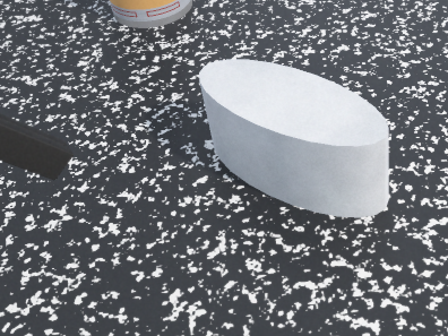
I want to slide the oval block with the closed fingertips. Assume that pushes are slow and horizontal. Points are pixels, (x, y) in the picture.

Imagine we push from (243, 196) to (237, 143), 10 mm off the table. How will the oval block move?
It slides, and turns clockwise by about 15° (seen from above).

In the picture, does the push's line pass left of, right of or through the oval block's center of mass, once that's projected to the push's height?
Left of it

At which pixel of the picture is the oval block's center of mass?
(292, 135)

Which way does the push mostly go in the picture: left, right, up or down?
up
